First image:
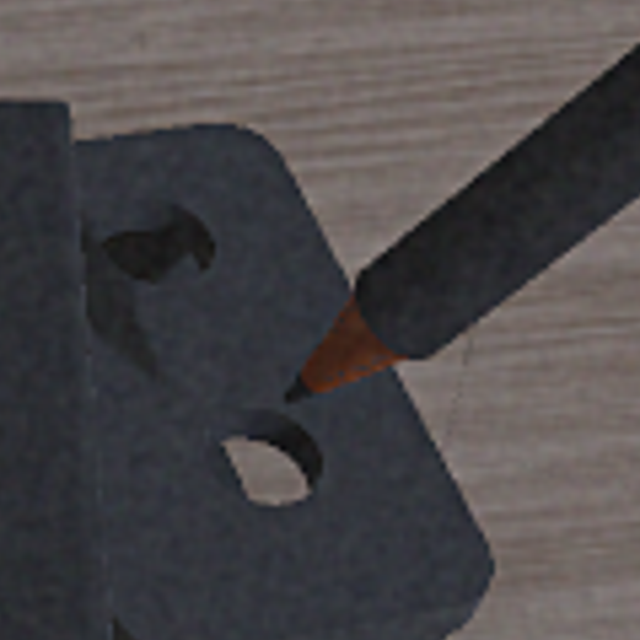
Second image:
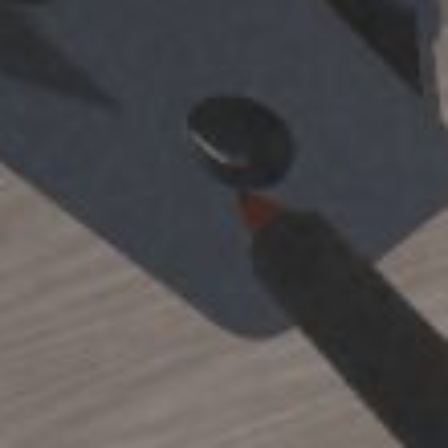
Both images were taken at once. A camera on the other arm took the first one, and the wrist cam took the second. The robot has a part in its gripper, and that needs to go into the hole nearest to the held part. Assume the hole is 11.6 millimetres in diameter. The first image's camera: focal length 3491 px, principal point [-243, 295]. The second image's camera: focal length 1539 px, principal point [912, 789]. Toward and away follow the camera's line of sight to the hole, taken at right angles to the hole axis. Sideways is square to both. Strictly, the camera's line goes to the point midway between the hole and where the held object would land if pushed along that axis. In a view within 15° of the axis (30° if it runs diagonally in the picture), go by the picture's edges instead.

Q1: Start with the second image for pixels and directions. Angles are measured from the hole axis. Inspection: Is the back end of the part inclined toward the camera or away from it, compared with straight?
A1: The back end is inclined 12° toward the camera.

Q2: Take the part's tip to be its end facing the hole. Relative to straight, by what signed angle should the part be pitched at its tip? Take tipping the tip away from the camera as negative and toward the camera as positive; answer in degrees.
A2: +12°
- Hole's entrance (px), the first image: [262, 455]
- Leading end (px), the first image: [287, 400]
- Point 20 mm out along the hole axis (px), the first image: [317, 320]
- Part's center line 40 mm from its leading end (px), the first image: [582, 165]
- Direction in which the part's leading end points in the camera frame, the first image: [-0.53, 0.52, 0.67]
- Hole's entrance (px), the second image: [240, 143]
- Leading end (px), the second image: [241, 194]
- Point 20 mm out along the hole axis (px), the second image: [236, 245]
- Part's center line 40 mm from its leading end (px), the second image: [397, 362]
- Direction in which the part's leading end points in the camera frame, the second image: [-0.60, -0.61, 0.51]
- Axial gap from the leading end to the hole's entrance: 9 mm
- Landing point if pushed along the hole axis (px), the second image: [242, 149]
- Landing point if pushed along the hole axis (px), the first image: [262, 460]
